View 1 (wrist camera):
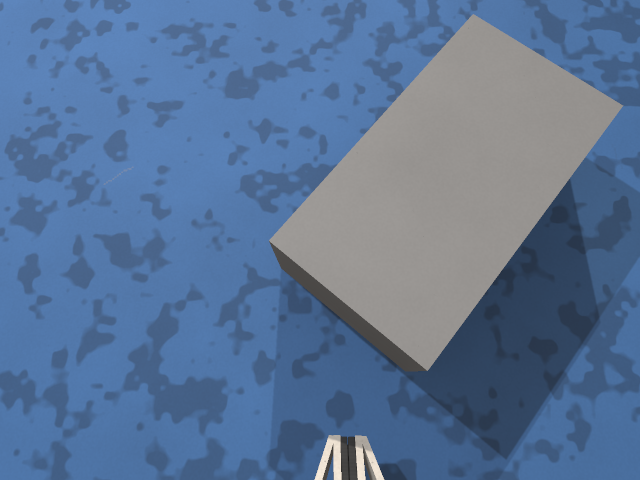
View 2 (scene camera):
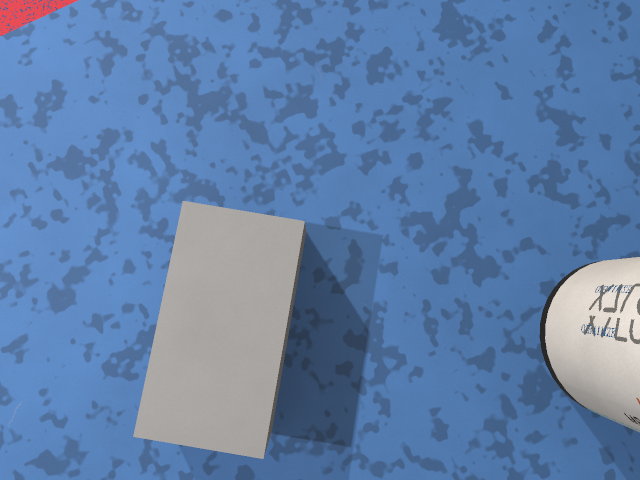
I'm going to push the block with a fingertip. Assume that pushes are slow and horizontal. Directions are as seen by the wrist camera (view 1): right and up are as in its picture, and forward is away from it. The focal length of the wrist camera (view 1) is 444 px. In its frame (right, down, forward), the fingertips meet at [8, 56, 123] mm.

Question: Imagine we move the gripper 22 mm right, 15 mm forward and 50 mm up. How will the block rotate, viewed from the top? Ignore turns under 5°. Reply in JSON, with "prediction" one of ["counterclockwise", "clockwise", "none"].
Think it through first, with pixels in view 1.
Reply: The push goes from [347, 441] to [415, 258].
In view 1, it goes mostly up.
The center of mass is at [439, 193]. Projected to the push's height, it's at [434, 200].
The push's line passes through the center of mass.
Pushing up, through the center of mass, slides it with almost no turn.
Answer: {"prediction": "none"}

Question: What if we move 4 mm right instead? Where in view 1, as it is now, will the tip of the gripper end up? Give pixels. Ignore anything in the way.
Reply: [363, 441]

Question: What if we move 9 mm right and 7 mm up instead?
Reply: [380, 415]

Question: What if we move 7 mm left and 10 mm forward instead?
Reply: [320, 426]
